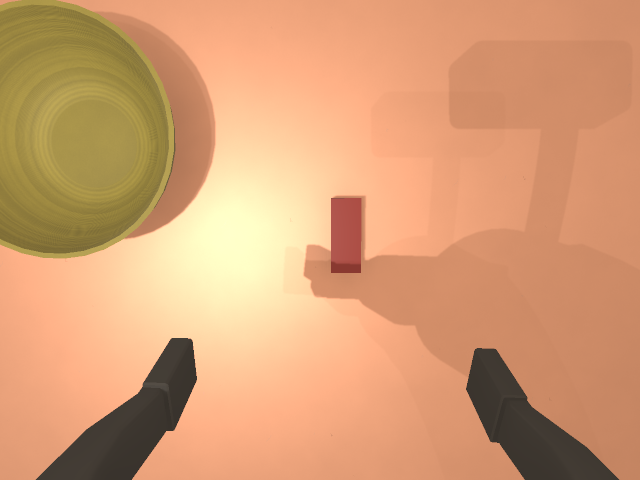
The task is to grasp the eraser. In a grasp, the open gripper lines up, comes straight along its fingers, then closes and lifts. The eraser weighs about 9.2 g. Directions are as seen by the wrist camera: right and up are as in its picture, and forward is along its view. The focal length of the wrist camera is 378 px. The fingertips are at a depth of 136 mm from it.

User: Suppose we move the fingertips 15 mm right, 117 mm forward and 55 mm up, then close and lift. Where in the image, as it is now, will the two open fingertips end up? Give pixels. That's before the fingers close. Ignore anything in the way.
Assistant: (274, 221) and (422, 226)

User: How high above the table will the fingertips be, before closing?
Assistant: 12 mm

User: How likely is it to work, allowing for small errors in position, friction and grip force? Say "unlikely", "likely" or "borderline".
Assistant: borderline

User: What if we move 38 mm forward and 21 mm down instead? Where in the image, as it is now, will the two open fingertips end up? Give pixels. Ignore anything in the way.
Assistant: (222, 378) and (436, 386)

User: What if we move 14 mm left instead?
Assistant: (156, 359) and (430, 369)

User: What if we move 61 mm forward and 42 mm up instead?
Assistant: (233, 242) and (423, 248)

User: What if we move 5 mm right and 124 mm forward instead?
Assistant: (262, 302) and (405, 307)

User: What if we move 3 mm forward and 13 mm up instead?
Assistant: (197, 322) and (466, 331)

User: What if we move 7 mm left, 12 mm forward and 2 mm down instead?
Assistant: (188, 354) and (441, 363)

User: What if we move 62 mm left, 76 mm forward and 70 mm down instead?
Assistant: (128, 441) and (304, 447)
